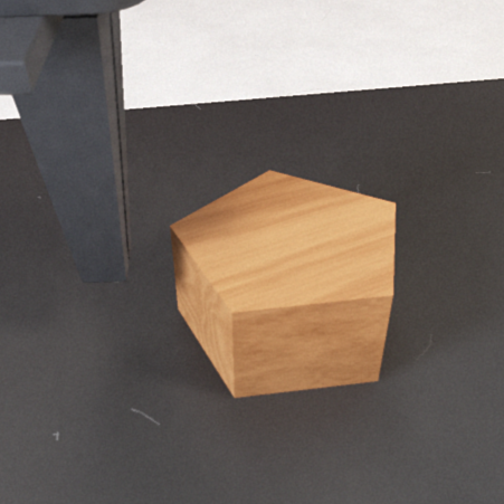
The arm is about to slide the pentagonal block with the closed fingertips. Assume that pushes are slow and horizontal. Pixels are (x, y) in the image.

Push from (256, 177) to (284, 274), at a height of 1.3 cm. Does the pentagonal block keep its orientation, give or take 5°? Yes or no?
Yes
